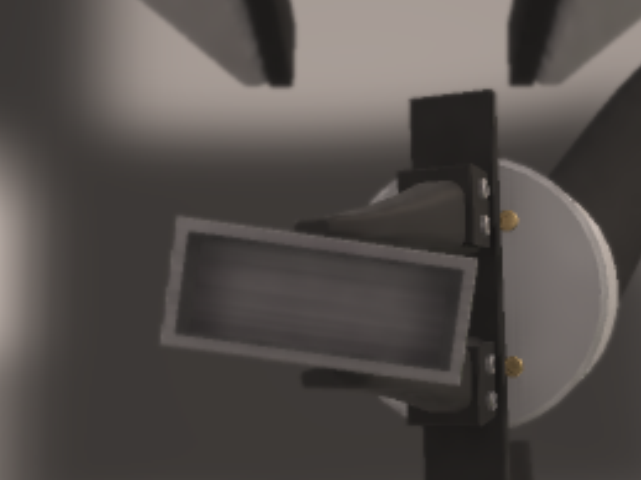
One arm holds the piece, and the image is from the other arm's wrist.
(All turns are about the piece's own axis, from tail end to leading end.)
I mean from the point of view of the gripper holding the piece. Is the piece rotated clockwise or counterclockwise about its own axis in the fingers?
Counterclockwise
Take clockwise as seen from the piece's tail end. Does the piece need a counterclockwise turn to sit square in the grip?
No
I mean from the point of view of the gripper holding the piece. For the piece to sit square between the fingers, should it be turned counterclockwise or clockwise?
Clockwise
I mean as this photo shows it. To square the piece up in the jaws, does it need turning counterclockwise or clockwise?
Counterclockwise
